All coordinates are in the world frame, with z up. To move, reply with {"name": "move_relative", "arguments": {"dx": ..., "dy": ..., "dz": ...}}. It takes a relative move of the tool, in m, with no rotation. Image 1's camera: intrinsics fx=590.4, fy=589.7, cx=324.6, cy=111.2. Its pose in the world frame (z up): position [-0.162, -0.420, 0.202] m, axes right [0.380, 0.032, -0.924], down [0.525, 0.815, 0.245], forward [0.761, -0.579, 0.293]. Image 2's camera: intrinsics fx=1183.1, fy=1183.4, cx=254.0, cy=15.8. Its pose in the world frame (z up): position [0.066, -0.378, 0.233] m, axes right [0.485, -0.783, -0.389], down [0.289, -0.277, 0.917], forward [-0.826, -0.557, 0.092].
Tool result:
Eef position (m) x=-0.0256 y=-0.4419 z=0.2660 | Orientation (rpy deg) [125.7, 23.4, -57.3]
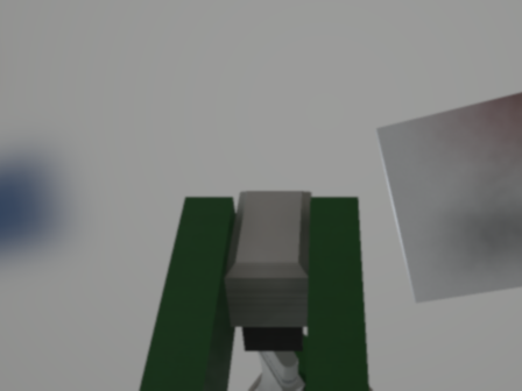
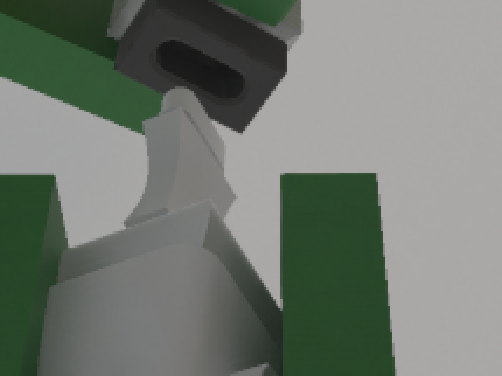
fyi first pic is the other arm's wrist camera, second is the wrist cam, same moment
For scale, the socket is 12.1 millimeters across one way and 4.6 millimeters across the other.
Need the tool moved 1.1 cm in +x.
{"name": "move_relative", "arguments": {"dx": 0.0110, "dy": 0.0000, "dz": 0.0000}}
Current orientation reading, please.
[125.7, 23.4, -57.3]
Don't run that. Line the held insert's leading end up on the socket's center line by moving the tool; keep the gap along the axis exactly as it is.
{"name": "move_relative", "arguments": {"dx": 0.0000, "dy": 0.0000, "dz": 0.0001}}
